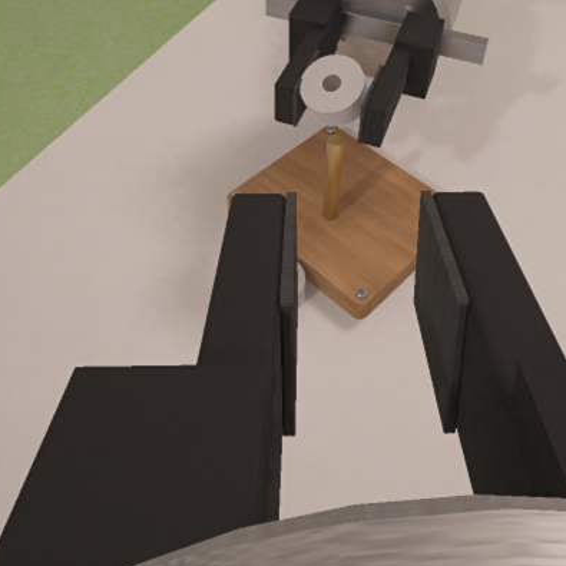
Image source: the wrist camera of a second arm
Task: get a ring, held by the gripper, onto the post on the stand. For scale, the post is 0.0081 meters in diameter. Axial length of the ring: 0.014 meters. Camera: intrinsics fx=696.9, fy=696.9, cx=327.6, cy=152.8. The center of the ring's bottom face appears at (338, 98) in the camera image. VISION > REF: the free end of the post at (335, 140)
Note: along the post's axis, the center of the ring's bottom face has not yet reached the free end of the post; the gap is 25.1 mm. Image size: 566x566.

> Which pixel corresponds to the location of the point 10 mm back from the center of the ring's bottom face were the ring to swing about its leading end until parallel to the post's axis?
(339, 81)
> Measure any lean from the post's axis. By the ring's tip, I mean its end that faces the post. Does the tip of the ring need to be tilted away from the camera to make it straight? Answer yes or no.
no
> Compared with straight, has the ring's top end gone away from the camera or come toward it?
Toward
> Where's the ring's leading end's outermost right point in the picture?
(369, 96)
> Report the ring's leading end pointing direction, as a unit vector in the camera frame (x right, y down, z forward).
[0.23, 0.40, 0.88]
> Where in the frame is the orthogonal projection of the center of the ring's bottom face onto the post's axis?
(338, 100)
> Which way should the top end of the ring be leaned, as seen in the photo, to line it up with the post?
Right
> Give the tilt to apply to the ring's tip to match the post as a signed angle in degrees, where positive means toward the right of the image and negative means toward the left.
-15°
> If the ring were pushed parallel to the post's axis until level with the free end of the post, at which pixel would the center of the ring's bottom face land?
(335, 137)
